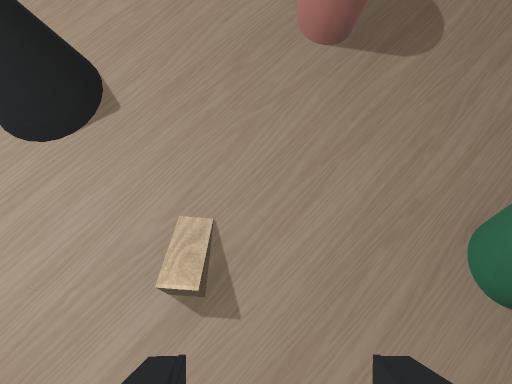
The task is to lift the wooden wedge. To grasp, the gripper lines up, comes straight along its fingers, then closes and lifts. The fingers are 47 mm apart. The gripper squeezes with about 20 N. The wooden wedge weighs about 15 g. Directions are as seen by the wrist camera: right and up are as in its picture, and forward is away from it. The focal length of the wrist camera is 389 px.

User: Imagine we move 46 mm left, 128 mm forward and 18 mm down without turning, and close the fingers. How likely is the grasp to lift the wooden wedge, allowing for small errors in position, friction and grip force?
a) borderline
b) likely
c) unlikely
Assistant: c
